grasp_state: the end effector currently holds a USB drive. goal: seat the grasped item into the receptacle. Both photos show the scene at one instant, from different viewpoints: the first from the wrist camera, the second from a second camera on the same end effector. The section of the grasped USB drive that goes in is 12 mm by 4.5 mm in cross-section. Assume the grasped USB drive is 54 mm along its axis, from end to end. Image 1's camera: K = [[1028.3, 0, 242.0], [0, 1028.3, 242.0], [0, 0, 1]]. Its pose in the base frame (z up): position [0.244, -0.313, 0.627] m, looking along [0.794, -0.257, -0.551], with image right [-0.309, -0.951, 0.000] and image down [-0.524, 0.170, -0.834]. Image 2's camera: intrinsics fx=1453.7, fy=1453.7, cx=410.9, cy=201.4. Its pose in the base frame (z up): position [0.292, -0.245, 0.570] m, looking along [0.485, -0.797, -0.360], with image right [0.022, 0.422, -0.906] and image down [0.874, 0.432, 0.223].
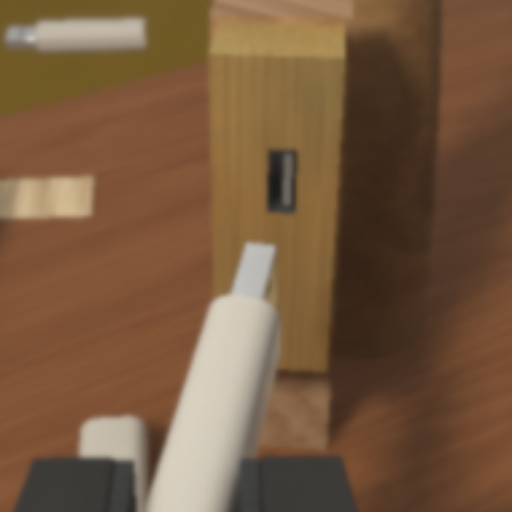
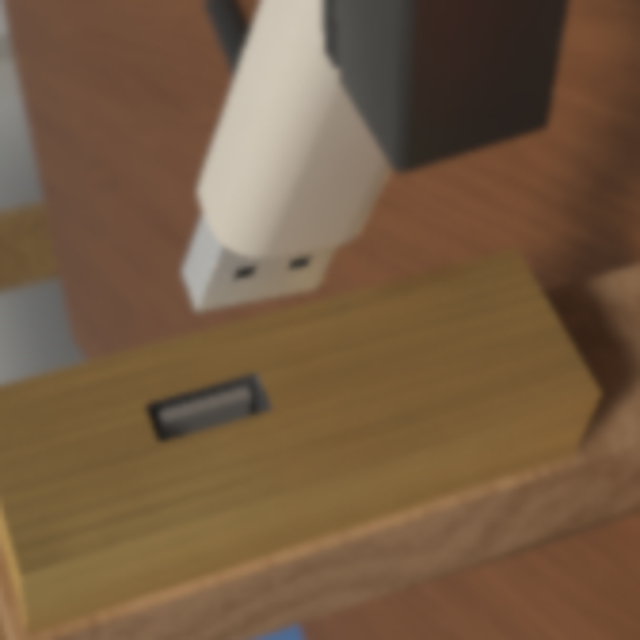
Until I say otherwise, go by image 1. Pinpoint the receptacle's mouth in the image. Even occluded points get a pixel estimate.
(282, 182)

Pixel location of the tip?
(261, 273)

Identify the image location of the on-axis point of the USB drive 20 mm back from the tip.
(234, 371)

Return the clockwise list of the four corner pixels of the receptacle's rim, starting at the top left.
(267, 148), (297, 149), (295, 214), (266, 212)

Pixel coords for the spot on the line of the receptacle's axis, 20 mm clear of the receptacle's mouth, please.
(275, 247)

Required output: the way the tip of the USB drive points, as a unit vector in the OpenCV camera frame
[0.20, -0.65, 0.74]

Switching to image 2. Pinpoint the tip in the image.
(250, 280)

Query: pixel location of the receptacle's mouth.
(208, 406)

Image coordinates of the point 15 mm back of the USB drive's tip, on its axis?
(290, 186)

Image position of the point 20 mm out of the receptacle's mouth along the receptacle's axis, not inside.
(216, 293)

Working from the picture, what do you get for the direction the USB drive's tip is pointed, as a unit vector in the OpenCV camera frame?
[-0.31, 0.57, 0.76]

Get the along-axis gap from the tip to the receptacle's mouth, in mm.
23.4

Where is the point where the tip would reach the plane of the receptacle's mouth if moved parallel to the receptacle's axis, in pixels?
(236, 415)

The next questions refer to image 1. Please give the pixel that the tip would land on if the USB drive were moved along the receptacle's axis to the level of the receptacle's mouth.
(270, 194)

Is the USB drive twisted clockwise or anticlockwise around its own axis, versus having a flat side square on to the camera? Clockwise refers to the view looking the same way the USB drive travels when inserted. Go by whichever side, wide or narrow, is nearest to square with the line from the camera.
Anticlockwise

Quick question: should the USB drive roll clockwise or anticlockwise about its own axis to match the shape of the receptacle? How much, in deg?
0°

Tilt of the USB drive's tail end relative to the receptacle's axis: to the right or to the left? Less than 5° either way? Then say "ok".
Left

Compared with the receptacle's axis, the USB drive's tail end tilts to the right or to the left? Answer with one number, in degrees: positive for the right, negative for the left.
-6

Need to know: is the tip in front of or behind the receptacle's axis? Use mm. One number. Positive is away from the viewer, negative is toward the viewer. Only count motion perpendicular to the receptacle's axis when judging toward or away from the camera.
+2.6

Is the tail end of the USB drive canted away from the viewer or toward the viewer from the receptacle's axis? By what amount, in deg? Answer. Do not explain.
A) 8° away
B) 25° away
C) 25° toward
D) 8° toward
A

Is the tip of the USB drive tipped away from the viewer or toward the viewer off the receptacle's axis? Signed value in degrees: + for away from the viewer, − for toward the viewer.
-8
